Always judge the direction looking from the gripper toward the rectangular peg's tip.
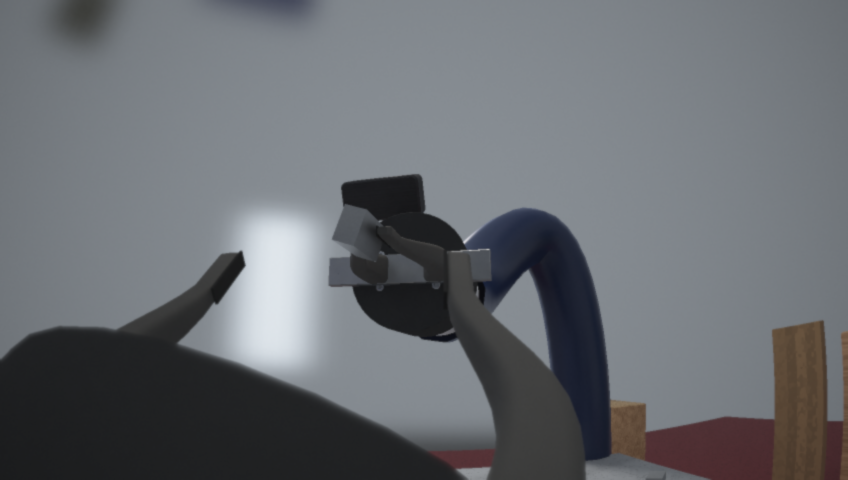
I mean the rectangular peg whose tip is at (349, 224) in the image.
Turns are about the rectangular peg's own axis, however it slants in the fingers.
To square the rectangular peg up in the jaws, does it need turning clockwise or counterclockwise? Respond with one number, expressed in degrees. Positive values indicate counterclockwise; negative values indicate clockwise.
-19
